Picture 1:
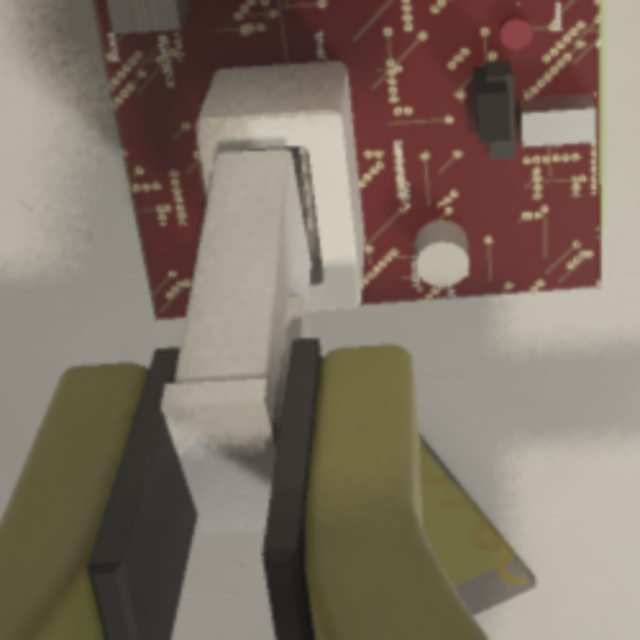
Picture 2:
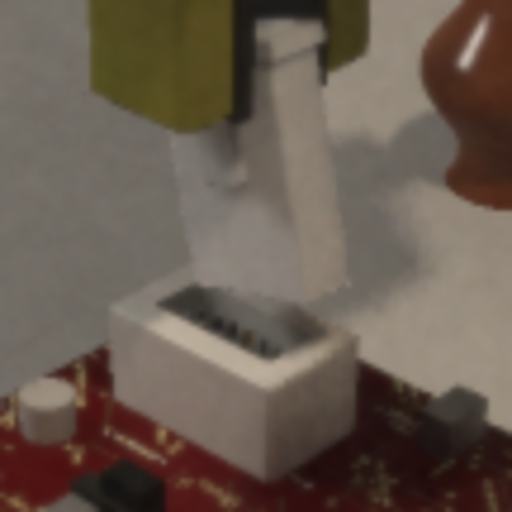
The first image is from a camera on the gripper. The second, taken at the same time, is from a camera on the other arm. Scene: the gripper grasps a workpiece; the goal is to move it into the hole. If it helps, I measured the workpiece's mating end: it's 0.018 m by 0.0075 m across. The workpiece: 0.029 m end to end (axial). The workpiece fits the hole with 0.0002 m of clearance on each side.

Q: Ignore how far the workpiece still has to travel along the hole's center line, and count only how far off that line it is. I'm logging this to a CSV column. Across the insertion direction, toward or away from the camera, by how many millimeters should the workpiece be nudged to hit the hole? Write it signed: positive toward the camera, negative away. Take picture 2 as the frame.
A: -3.5
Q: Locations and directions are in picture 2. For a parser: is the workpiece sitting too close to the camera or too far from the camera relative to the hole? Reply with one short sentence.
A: It is too close to the camera.
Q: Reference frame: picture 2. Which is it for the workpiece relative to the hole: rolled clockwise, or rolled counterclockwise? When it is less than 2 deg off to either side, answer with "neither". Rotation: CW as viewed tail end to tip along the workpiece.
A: neither
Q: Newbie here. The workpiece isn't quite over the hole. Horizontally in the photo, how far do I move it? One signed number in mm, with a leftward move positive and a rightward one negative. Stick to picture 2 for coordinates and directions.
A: +4.3 mm
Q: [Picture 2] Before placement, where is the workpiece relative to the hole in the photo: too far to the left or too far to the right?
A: It's too far to the right.
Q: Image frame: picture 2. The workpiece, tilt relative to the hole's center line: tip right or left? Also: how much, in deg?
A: right, 10 deg
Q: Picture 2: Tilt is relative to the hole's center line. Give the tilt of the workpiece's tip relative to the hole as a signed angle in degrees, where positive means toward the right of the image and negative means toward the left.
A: +10°
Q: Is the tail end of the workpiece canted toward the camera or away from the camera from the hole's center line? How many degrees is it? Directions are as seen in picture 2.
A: away, 10 deg
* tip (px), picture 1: (265, 211)
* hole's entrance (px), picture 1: (281, 219)
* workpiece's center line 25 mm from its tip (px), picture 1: (238, 425)
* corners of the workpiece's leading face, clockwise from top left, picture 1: (215, 151), (290, 146), (311, 265), (243, 269)
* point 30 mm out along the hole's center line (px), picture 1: (246, 409)
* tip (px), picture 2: (272, 284)
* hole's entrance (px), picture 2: (233, 320)
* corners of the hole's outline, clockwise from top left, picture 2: (153, 304), (200, 280), (316, 336), (269, 363)
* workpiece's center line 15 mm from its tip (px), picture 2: (251, 156)
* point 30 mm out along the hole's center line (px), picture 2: (237, 80)
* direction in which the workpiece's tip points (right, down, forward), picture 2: [0.14, 0.91, 0.38]
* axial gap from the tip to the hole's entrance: 6.9 mm
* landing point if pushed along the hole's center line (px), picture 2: (270, 336)
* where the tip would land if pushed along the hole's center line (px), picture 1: (273, 176)
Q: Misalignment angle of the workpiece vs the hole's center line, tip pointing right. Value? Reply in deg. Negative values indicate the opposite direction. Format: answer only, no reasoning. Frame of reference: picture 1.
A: -3
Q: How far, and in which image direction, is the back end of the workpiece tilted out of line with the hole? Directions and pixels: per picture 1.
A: 3° to the right
